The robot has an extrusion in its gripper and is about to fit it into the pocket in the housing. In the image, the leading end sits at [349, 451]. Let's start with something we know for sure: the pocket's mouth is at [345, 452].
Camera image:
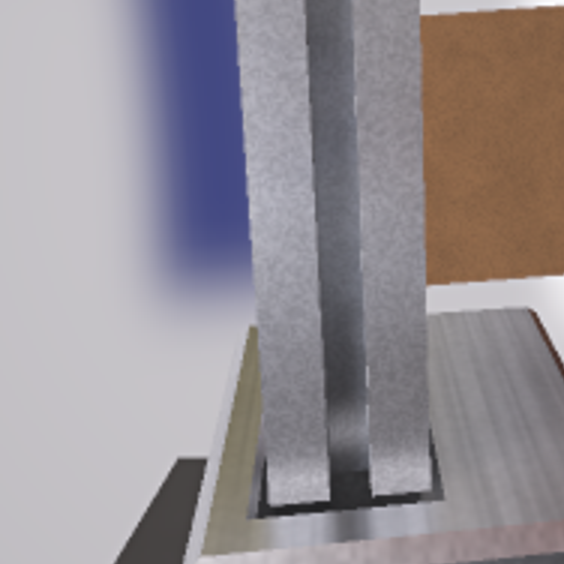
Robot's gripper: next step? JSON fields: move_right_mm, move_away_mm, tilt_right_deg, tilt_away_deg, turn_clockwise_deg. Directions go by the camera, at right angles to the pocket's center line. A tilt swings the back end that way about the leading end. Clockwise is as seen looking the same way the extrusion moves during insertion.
{"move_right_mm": -0.2, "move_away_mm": 0.2, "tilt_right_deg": 0, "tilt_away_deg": 0, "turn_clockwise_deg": 0}
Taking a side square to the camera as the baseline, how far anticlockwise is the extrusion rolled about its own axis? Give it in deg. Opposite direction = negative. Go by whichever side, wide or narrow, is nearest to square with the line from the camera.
0
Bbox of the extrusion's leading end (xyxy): [269, 407, 430, 506]
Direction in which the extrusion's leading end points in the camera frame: [0.01, 0.98, 0.22]
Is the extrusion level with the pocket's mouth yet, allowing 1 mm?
Yes
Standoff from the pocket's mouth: 0 mm
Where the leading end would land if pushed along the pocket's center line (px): [349, 453]
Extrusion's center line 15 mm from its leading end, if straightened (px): [340, 243]
